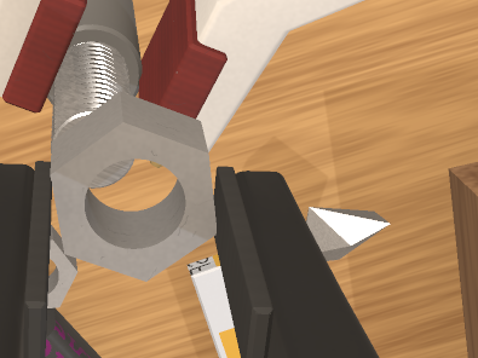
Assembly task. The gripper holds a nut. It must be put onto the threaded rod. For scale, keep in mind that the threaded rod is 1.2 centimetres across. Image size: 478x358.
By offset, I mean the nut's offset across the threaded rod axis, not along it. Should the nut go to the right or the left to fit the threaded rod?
It should go to the left.
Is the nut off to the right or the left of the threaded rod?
It's off to the right.
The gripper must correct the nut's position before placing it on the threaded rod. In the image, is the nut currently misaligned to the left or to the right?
To the right
